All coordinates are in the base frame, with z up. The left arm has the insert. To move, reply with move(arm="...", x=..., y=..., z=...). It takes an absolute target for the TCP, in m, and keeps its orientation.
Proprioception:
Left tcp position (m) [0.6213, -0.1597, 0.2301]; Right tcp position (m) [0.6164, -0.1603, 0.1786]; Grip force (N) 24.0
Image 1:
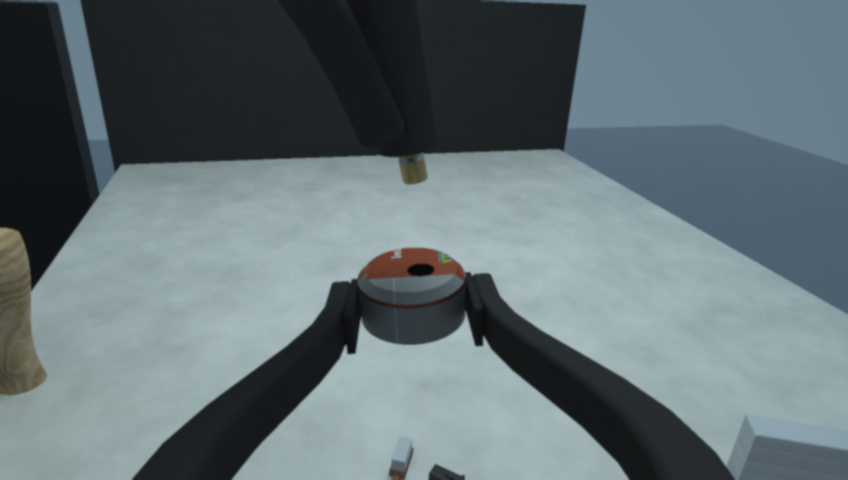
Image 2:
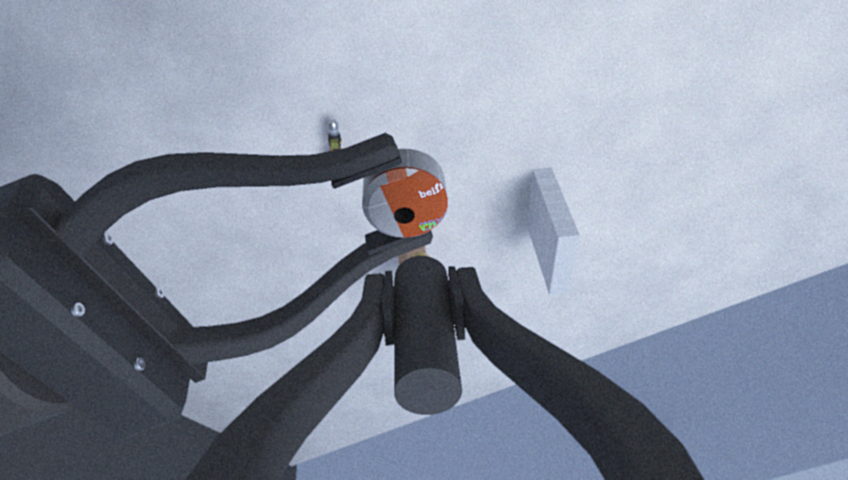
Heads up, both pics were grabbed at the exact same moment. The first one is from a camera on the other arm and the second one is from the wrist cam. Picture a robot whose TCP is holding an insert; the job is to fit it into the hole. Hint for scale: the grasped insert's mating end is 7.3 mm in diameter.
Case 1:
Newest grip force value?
24.0 N
